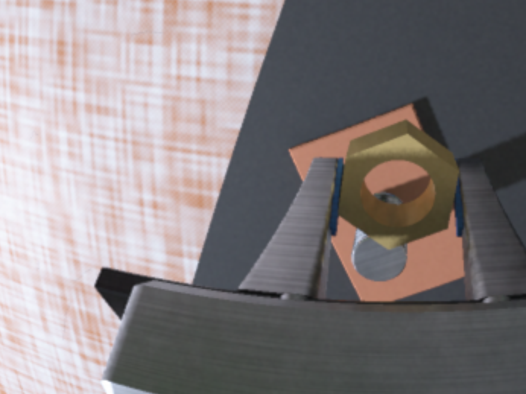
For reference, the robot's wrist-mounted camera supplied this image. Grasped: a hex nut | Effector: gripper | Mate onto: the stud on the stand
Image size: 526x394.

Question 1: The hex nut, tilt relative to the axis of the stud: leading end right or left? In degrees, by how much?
Left, 1°
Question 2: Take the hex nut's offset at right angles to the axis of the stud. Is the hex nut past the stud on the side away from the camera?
No
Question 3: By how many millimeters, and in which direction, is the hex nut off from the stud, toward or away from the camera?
29 mm toward the camera
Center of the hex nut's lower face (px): (397, 174)
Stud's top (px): (379, 259)
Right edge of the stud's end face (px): (405, 260)
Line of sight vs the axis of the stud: 29°
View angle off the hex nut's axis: 20°
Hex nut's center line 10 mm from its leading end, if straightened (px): (397, 187)
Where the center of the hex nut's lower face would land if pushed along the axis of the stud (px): (397, 164)
